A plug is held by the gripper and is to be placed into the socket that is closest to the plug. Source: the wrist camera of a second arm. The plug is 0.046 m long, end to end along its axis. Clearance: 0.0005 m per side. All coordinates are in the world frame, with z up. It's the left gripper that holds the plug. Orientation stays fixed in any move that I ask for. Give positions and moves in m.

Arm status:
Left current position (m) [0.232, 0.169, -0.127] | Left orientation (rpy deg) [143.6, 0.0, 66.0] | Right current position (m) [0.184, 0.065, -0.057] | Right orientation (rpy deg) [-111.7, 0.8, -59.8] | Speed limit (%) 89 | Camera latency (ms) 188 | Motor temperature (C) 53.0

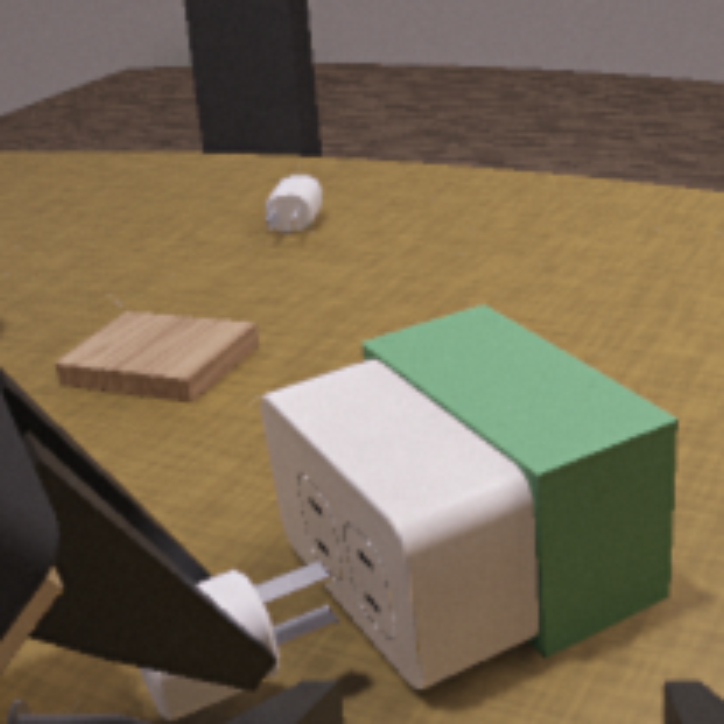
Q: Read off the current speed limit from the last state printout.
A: 89%
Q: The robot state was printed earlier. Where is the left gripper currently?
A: [0.232, 0.169, -0.127]
